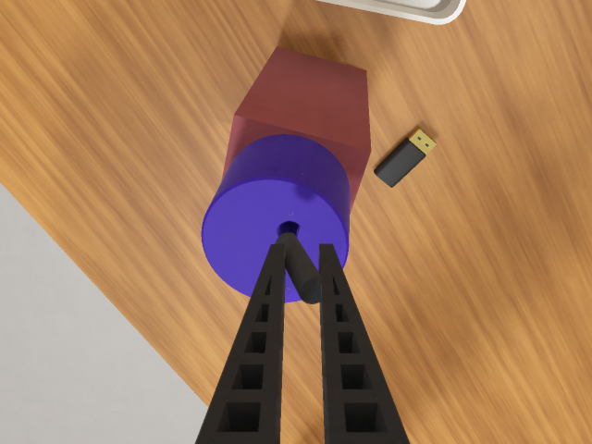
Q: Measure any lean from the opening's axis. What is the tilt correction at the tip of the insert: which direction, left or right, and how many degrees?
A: Right, 16°
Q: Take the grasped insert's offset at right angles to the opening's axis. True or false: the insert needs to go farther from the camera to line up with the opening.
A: True
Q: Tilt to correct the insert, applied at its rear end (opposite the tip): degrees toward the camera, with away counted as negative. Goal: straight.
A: -14°
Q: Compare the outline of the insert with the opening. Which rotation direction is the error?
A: Counterclockwise
